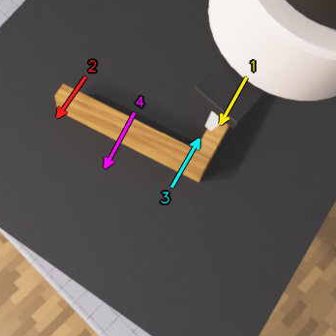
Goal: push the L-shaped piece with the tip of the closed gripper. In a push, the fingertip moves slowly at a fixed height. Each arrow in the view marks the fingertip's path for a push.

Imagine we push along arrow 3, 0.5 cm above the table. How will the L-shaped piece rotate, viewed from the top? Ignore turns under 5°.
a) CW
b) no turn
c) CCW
c
